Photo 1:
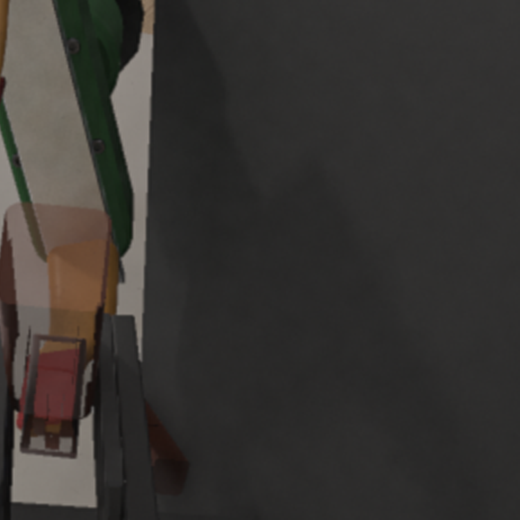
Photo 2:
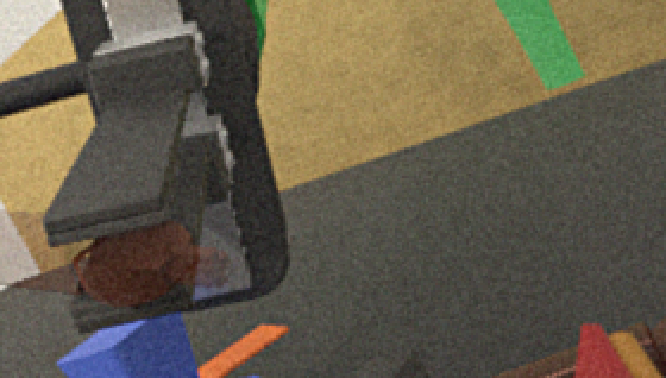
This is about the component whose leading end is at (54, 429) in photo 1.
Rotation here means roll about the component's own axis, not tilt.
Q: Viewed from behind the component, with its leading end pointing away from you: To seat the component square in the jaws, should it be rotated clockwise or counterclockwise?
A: Counterclockwise
